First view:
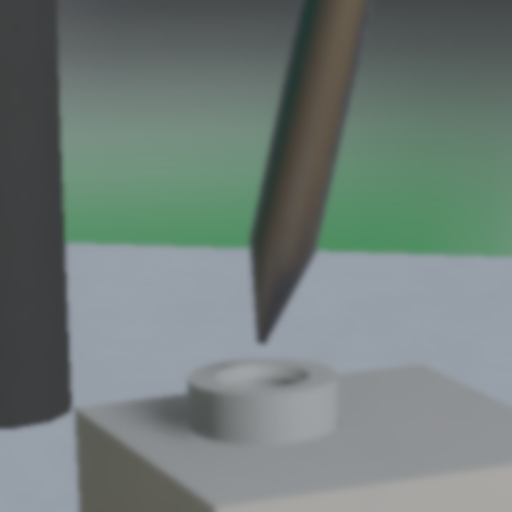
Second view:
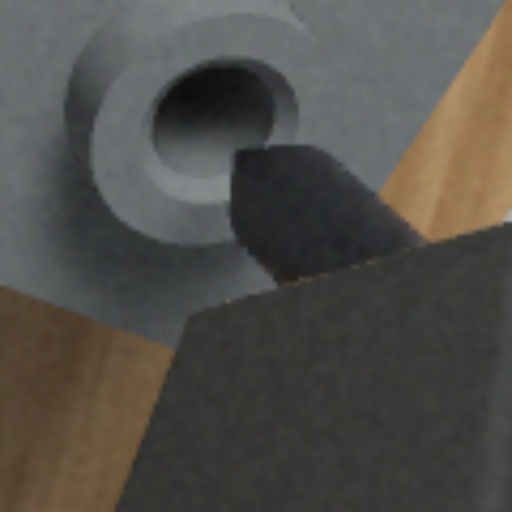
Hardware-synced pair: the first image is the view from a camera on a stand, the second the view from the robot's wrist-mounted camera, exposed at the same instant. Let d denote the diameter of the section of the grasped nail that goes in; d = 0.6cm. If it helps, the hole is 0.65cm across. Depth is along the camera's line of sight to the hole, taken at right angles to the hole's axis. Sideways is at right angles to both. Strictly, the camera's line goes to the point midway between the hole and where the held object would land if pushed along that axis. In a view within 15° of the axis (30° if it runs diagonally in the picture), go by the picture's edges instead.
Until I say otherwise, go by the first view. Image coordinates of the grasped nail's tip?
(261, 342)
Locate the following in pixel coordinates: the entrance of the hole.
(262, 375)
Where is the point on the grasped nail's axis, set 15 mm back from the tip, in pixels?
(297, 177)
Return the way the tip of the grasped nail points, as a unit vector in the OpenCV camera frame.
[-0.20, 0.89, 0.40]
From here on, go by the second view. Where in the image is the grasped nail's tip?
(241, 157)
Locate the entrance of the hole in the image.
(219, 130)
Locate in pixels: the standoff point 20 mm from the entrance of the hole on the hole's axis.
(360, 329)
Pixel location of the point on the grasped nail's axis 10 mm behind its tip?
(297, 210)
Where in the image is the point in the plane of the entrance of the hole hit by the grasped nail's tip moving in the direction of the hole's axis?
(222, 129)
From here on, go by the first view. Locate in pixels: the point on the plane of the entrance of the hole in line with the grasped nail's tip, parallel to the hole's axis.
(261, 376)
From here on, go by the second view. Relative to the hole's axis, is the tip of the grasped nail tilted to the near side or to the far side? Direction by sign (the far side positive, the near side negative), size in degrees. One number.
13
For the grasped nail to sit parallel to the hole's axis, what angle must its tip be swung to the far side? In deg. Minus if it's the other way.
-13
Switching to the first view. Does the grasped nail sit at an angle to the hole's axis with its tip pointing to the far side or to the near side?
Far side
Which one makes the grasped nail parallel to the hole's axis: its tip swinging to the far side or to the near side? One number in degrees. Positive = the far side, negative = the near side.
-5
